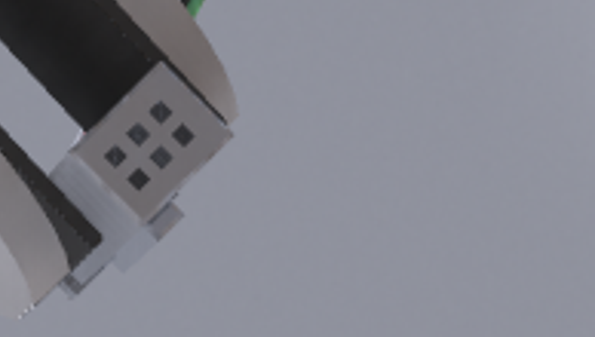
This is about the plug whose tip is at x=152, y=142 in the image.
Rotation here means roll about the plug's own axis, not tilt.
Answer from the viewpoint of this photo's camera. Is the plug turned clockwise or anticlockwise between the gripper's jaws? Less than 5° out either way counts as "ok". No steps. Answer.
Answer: ok

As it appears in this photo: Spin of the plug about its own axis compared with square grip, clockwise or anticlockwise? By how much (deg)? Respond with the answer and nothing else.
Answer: 2° anticlockwise

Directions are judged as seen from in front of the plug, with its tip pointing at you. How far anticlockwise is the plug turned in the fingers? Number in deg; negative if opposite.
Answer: 2
